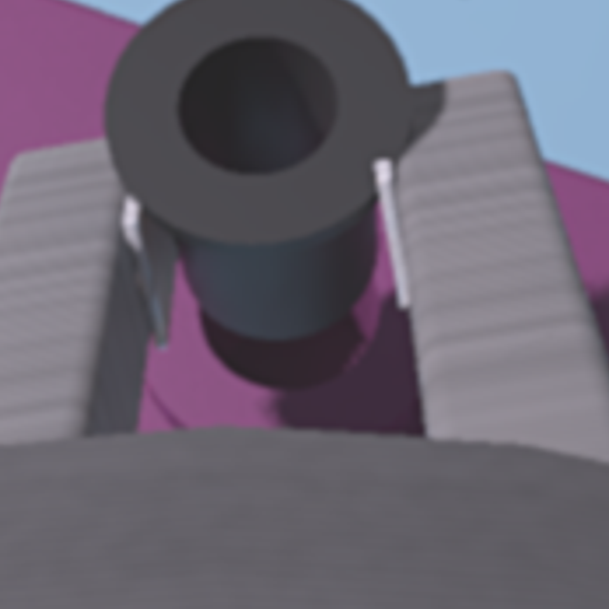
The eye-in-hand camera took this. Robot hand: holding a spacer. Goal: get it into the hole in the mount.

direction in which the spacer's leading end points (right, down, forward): [0.06, 0.50, 0.87]

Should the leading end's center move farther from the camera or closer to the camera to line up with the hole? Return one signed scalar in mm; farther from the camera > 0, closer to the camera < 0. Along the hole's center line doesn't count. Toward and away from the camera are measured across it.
+4.5

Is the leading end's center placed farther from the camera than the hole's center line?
no
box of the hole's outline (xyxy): [198, 224, 379, 390]
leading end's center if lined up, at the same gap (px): (272, 201)
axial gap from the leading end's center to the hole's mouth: 22.4 mm
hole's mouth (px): (288, 305)
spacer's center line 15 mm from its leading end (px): (266, 163)
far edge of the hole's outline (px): (276, 225)
